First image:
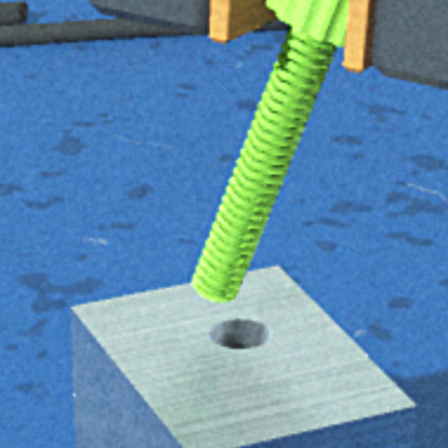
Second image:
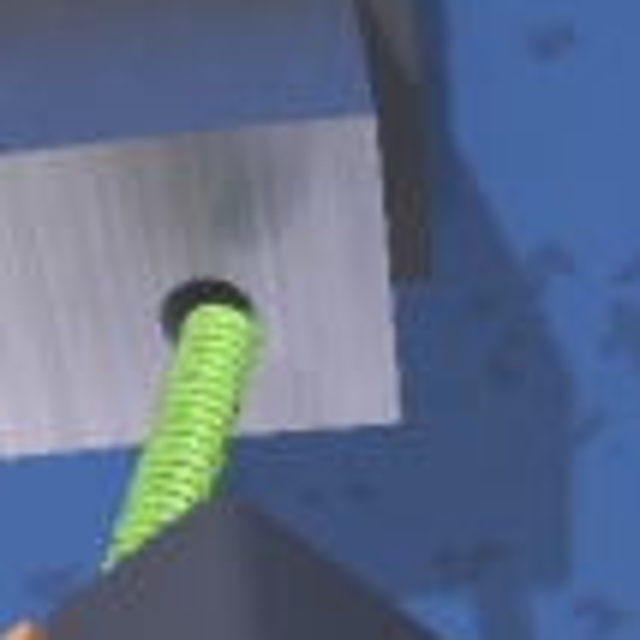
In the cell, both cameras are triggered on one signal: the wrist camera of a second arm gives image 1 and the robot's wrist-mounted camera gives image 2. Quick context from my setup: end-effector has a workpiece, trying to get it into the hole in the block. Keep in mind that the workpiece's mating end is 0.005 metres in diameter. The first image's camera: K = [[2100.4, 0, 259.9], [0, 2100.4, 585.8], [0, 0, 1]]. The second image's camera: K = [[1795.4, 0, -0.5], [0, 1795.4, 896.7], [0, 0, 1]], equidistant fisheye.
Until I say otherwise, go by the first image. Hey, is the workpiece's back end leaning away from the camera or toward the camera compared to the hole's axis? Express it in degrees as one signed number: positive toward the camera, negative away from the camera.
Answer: 9
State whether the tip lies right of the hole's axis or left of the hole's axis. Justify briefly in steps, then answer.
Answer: Tip at (214,288), hole at (240,333)
Gap along the axis ≈ 5.1 mm
Pushed straight in, it lands at (213,332)
Its miss has a component of 26.1 px left
Scale that way ≈ 9.75 px/mm
Offset = 26.1 / 9.75 = 2.7 mm
Answer: Left
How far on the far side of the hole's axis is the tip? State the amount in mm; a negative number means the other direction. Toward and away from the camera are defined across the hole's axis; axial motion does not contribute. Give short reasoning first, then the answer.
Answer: The first image: tip at (214,288), hole at (240,333)
The second image: tip at (223,330), hole at (207,317)
Let g be the gap along the axis, d the offset away from the first image's camera, and s the offset to the right in the first image
s ≈ -2.7 mm
In the first image it looks 4.5 mm out along the axis: 0.87 g + 0.49 d = 4.5
In the second image it looks 1.0 mm across the axis (right is positive): 0.95 d - 0.3 s = 1.0
Solving: g = 5.1 mm, d = 0.2 mm
Answer: 0.2
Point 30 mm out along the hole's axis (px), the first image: (244,53)
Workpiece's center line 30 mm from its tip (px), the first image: (312,38)
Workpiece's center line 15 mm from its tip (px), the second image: (164,517)
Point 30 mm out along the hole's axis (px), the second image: (206,633)
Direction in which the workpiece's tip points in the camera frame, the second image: [0.29, -0.89, 0.36]
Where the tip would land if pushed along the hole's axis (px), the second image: (222,286)
